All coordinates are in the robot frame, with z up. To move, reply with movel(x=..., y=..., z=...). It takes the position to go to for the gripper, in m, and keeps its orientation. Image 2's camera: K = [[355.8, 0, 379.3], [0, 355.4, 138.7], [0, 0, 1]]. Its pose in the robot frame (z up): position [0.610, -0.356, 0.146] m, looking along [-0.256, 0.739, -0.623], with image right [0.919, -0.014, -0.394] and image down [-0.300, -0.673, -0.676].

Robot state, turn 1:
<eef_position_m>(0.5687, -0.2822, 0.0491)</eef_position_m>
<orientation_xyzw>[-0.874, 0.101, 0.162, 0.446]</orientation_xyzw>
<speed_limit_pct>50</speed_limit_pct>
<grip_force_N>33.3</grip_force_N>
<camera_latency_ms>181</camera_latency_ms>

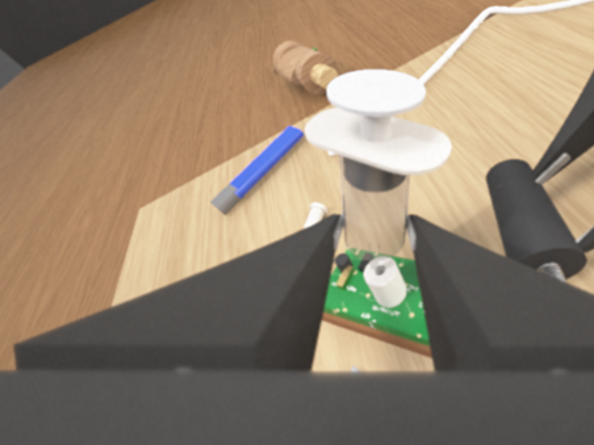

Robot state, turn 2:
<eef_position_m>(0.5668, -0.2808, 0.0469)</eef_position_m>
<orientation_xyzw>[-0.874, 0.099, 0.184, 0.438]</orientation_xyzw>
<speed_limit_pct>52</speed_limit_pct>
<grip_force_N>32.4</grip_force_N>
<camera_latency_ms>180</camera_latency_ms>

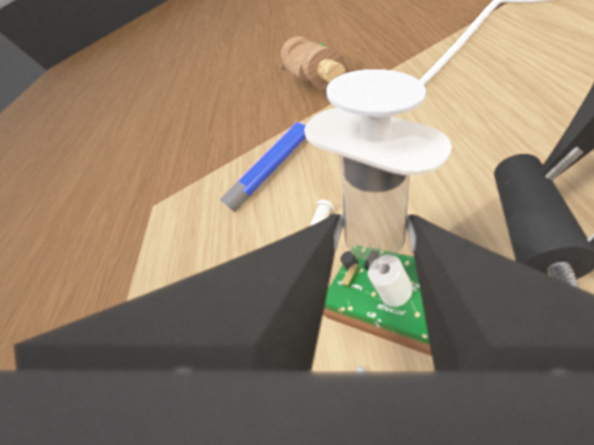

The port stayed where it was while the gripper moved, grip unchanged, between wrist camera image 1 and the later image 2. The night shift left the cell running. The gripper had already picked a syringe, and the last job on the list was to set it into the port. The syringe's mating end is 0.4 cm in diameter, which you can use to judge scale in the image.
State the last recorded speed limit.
52%
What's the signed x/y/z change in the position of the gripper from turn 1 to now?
(-0.0019, 0.0014, -0.0022)
